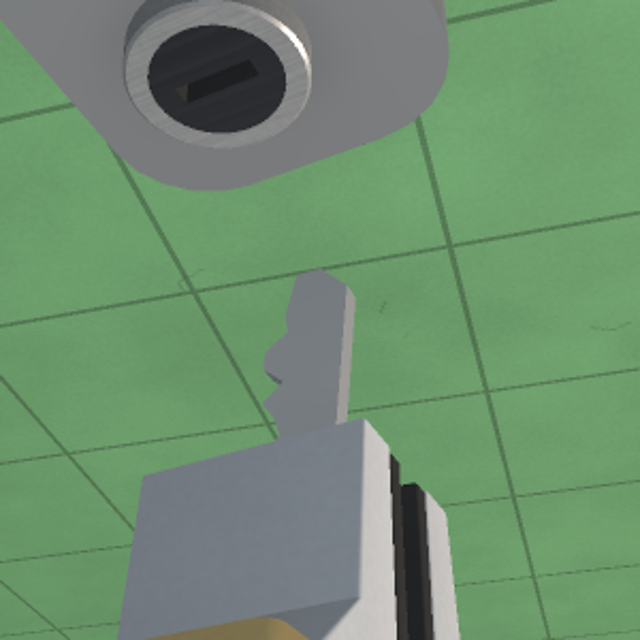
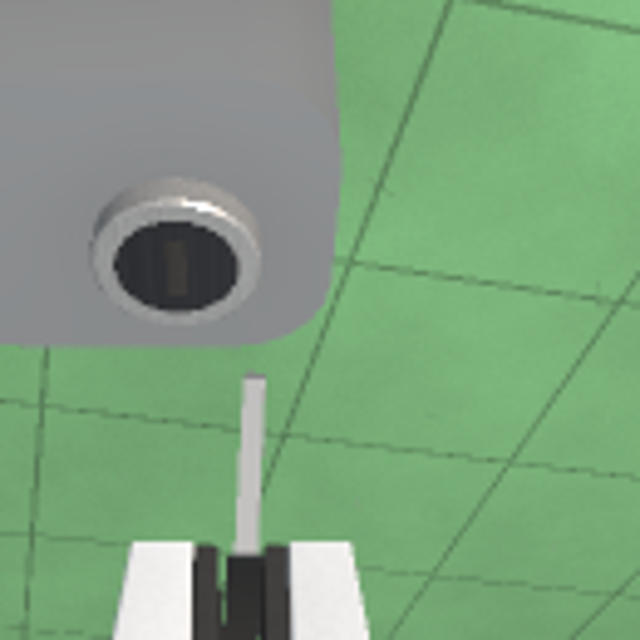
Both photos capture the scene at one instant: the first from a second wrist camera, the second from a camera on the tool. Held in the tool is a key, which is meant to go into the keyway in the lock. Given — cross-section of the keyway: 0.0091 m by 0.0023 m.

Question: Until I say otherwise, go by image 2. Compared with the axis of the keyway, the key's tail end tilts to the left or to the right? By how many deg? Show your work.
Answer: Tip at (255, 380)
20 mm back along its center line: (246, 552)
If it were straight, that would be at (256, 545)
The difference has a component of 9.2 px to the left
At about 10.53 px/mm, that's 9.2 / 10.53 = 0.9 mm
Its tail end leans asin(0.9 / 20) = 3° that way, so its tip points to the right
Answer: 3 degrees left
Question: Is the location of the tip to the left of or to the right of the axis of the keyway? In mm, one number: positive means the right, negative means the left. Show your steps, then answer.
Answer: Tip at (255, 380), keyway at (176, 268)
Gap along the axis ≈ 22.6 mm
Pushed straight in, it lands at (254, 224)
Its miss has a component of 76.6 px to the right
Scale that way ≈ 8.63 px/mm
Offset = 76.6 / 8.63 = 8.9 mm
Answer: 8.9
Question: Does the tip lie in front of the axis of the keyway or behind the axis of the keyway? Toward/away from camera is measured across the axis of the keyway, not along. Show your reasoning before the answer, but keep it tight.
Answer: Image 2: tip at (255, 380), keyway at (176, 268)
Image 1: tip at (313, 278), keyway at (217, 81)
Let g be the gap along the axis, d the offset away from image 2's camera, and s the offset to the right in image 2
s ≈ 8.9 mm
In image 2 it looks 10.7 mm out along the axis: 0.71 g + 0.71 d - 0.03 s = 10.7
In image 1 it looks 10.6 mm across the axis (right is positive): -0.86 d + 0.51 s = 10.6
Solving: g = 22.5 mm, d = -7.0 mm
Answer: in front
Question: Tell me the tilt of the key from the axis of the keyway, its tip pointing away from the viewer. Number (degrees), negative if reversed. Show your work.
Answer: If it were straight, the key would be seen about 50° from end-on
It's seen about 54° from end-on
Its tail end leans 54 - 50 = 4° away from the viewer, so its tip points toward the viewer
Answer: -4
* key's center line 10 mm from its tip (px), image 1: (305, 358)
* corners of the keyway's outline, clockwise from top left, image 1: (175, 88), (249, 58), (259, 74), (186, 103)
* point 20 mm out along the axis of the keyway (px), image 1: (210, 224)
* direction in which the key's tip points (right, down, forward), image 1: [0.08, -0.85, 0.52]
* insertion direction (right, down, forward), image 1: [0.00, -0.86, 0.51]
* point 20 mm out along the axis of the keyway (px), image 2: (171, 402)
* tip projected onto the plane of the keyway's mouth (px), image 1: (311, 117)
